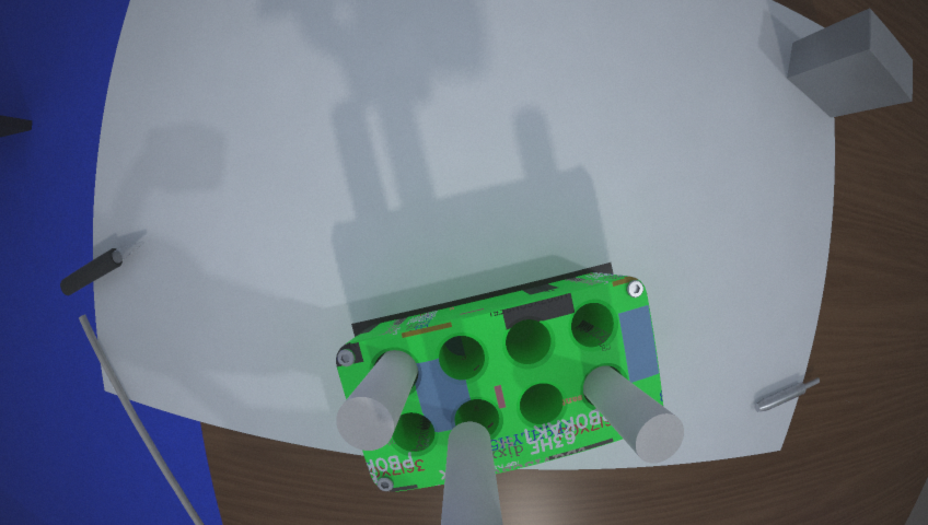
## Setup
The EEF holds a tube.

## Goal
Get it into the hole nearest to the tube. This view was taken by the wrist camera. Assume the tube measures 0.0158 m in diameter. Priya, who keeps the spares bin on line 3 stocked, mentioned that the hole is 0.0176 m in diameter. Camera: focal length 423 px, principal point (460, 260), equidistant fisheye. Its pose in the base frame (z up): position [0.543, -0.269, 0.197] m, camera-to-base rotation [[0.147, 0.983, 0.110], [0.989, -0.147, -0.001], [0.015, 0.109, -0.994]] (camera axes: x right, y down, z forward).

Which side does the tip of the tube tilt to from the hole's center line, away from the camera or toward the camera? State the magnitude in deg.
0°
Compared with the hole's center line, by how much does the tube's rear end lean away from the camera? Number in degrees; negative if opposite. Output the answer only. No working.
0
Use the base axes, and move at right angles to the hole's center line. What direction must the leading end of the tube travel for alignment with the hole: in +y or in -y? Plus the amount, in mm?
+y, 3.8 mm
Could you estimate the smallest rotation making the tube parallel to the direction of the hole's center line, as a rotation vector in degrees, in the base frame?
[0, 0, 0]
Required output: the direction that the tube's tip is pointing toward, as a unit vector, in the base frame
[0.11, 0.01, -0.99]
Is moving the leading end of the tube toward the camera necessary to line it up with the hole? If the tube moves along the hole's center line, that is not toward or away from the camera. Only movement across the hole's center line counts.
Yes
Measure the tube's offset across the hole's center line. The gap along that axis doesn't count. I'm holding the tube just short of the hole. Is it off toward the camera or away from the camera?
It's off away from the camera.
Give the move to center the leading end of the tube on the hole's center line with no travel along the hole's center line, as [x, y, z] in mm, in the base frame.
[-4.3, 3.8, -0.4]
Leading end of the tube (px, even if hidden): (469, 439)
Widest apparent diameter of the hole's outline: 45 px
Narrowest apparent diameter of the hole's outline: 40 px
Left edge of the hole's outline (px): (454, 422)
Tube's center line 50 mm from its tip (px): (471, 513)
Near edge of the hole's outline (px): (476, 400)
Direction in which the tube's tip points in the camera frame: [0.01, -0.01, 1.00]
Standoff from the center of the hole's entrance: 7.2 mm
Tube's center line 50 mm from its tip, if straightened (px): (471, 513)
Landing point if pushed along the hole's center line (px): (469, 432)
